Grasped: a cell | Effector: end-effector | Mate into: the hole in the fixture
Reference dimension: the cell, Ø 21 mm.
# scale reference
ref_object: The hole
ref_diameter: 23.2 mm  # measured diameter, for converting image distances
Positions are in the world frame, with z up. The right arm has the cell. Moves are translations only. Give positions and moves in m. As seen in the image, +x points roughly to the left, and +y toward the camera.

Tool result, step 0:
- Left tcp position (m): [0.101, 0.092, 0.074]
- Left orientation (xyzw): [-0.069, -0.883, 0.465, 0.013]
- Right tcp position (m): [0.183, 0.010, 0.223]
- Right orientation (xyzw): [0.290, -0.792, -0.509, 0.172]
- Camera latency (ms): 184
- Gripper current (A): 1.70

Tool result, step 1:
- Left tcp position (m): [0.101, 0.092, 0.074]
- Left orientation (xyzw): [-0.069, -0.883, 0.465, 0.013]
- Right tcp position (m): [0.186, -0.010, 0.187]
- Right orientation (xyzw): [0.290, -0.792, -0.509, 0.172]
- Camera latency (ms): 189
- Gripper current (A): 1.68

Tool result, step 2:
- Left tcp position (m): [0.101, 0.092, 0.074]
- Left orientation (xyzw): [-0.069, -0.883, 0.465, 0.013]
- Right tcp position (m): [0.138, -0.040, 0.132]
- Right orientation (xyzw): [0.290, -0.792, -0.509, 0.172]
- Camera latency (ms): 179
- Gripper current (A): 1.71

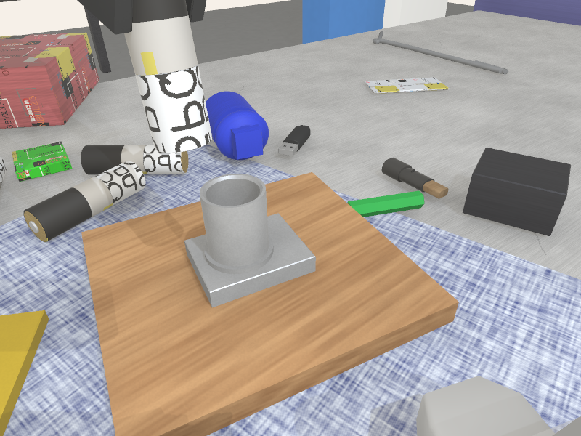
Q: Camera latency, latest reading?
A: 179 ms
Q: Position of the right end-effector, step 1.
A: [0.186, -0.010, 0.187]
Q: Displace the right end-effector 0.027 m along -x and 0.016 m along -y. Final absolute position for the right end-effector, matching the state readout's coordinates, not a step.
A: [0.111, -0.056, 0.132]
